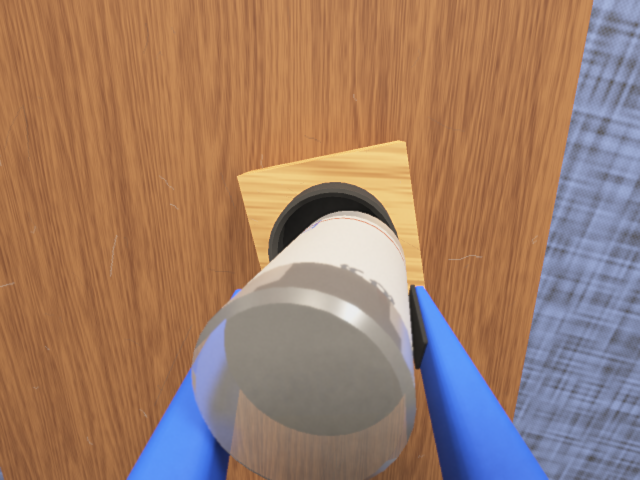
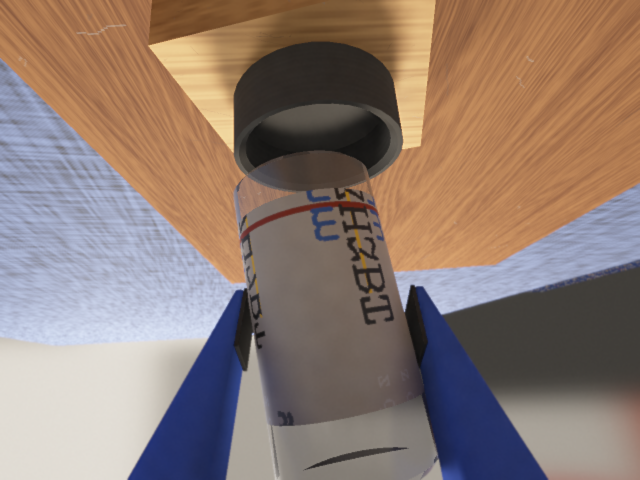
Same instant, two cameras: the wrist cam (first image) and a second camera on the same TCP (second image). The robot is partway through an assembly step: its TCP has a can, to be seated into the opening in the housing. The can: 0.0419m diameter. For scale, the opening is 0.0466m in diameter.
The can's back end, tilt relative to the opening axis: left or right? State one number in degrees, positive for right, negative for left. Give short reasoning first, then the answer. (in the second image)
Leading end at [300, 183]
50 mm back along its center line: [333, 345]
If it were straight, that would be at [311, 348]
The difference has a component of 22.2 px right
At about 3.65 px/mm, that's 22.2 / 3.65 = 6.1 mm
Its back end leans asin(6.1 / 50) = 7° that way, so its leading end points left
So: 7

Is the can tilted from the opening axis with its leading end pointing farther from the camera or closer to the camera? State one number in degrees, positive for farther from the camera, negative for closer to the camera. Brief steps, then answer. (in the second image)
If it were straight, the can would be seen about 63° from end-on
It's seen about 65° from end-on
Its back end leans 65 - 63 = 2° farther from the camera, so its leading end points closer to the camera
So: -2

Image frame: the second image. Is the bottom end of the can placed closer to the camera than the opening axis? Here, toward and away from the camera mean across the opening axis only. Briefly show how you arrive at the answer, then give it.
The second image: leading end at [300, 183], opening at [318, 156]
The first image: leading end at [349, 264], opening at [333, 254]
Let g be the gap along the axis, d the offset away from the second image's camera, and s the offset to the right in the second image
s ≈ -6.5 mm
In the second image it looks 7.8 mm out along the axis: 0.86 g + 0.52 d + 0.02 s = 7.8
In the first image it looks 3.0 mm out along the axis: 0.32 g - 0.94 d + 0.11 s = 3.0
Solving: g = 9.6 mm, d = -0.7 mm
So: yes
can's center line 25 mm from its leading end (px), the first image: [339, 287]
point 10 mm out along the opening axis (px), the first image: [332, 262]
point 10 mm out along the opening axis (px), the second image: [321, 183]
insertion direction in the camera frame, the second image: [-0.07, -0.95, 0.31]
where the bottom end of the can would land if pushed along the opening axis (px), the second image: [298, 156]
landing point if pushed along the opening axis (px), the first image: [349, 256]

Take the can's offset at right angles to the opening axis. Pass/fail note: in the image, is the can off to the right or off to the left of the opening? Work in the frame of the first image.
Off to the right

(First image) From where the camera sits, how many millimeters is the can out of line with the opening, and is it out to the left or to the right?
6.6 mm, to the right
